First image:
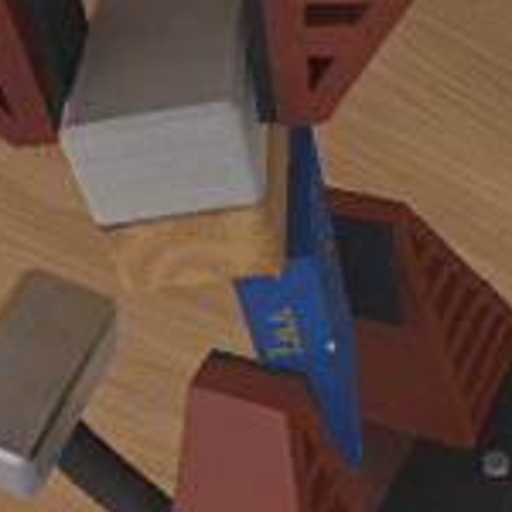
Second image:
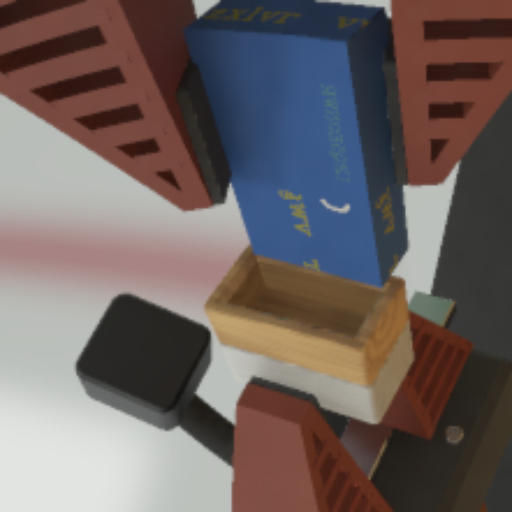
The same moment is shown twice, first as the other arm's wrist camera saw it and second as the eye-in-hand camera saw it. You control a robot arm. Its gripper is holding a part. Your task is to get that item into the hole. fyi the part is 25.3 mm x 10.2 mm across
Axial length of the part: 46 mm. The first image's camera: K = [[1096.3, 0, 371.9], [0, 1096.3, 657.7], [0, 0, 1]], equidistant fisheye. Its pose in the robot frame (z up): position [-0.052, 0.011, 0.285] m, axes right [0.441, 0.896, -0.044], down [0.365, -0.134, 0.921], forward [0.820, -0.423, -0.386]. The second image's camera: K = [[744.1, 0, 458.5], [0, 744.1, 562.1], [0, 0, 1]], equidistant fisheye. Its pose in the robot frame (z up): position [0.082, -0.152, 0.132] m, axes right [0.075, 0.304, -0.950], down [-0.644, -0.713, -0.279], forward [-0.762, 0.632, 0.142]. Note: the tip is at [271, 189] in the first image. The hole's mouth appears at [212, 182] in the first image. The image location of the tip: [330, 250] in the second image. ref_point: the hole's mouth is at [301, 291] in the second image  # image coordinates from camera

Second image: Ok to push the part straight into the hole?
No. Shift the part 6.5 mm to the left and 2.1 mm toward the viewer. Then slide it straight in.
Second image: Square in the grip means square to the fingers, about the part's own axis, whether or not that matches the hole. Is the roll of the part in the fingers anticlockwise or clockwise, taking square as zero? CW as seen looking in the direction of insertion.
clockwise
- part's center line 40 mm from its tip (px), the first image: [320, 378]
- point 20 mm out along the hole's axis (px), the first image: [247, 290]
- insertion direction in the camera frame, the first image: [-0.11, -0.37, -0.92]
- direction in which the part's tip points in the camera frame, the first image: [-0.11, -0.37, -0.92]
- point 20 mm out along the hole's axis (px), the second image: [278, 208]
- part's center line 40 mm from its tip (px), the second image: [288, 53]
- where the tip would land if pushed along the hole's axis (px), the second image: [335, 273]
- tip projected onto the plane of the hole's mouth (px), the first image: [261, 154]
